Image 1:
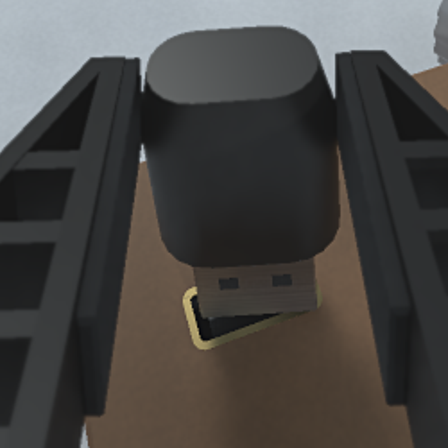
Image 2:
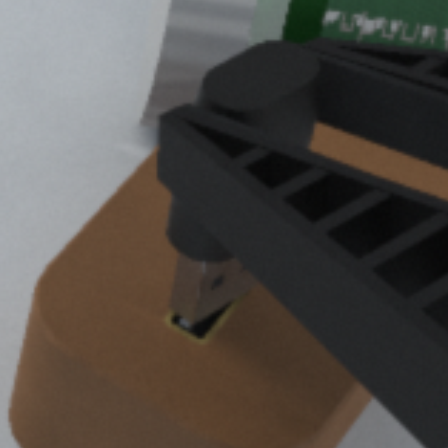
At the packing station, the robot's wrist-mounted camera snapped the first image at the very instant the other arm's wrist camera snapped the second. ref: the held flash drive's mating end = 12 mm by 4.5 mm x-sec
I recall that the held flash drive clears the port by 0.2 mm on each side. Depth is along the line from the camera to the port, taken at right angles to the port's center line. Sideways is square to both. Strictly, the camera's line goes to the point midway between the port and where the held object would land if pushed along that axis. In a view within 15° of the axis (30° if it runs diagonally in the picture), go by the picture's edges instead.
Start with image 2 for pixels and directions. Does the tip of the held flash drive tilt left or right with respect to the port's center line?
right
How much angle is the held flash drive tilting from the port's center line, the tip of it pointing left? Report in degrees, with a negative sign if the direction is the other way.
-6
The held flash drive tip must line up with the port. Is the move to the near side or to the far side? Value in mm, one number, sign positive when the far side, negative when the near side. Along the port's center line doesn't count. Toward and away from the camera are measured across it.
-1
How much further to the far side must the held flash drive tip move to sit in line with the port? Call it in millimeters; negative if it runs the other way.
-1
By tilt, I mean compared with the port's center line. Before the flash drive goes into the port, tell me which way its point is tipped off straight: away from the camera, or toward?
Toward
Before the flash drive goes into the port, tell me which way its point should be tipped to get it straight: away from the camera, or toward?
Away
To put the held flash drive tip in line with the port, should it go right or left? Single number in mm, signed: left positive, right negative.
0
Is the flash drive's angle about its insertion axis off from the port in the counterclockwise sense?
No.
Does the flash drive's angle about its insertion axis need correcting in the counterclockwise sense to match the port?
Yes.
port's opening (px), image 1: (252, 299)
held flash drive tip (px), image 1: (258, 294)
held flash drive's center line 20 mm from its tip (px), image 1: (244, 166)
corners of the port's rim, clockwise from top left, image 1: (189, 296), (300, 257), (316, 301), (201, 343)
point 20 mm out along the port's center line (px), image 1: (237, 195)
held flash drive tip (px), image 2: (213, 296)
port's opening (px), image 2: (209, 301)
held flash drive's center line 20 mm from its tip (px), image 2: (240, 171)
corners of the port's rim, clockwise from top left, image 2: (217, 264), (249, 282), (201, 340), (169, 321)
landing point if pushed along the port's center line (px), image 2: (212, 298)
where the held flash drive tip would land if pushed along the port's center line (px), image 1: (258, 296)
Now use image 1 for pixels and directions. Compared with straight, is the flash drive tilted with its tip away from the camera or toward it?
It's tilted with its tip toward the camera.
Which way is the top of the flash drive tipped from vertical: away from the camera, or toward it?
away
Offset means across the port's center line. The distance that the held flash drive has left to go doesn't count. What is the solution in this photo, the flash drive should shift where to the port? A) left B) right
A
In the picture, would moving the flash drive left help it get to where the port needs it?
Yes
